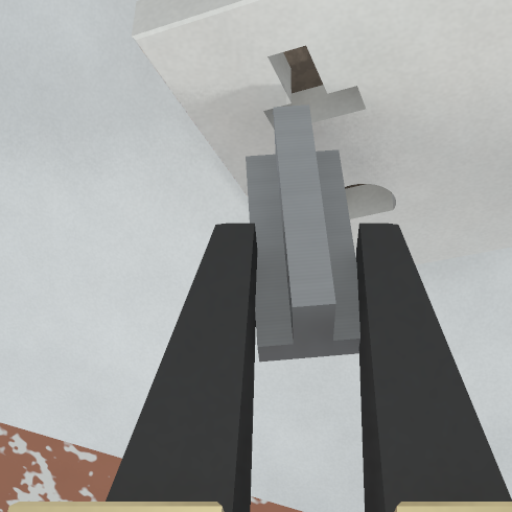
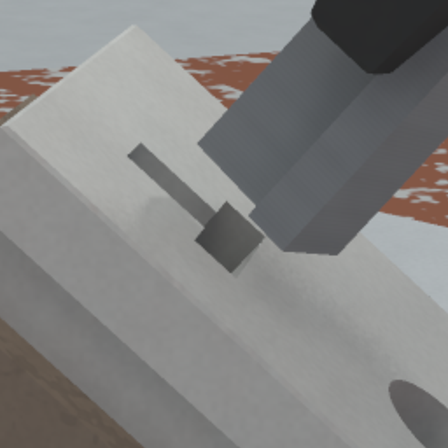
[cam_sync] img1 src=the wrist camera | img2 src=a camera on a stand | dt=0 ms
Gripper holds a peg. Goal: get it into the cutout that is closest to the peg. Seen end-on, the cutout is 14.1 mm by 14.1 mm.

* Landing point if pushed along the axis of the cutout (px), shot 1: [291, 112]
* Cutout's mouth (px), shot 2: [192, 203]

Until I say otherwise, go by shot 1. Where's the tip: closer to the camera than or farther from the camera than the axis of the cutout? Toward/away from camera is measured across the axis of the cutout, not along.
Farther
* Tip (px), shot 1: [292, 141]

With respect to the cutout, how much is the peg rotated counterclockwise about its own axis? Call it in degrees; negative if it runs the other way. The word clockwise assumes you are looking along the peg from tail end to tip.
-19.4
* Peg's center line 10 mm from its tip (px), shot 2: [335, 115]

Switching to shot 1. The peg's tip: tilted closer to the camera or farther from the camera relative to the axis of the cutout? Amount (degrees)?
Farther, 2.3 degrees

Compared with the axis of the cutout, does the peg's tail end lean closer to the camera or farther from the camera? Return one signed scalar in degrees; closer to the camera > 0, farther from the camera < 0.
2.3

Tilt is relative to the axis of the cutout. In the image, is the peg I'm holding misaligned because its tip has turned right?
No

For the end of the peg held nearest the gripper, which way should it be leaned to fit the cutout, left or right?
left
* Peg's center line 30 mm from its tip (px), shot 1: [313, 330]

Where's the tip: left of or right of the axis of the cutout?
Left
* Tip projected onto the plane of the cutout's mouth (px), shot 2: [217, 242]
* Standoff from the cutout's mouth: 5.4 mm
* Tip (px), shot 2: [258, 199]
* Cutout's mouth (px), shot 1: [304, 88]
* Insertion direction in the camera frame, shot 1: [-0.02, -0.88, 0.48]
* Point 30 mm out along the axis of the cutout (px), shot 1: [310, 276]

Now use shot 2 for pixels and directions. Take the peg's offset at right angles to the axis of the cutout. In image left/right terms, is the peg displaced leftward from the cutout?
No
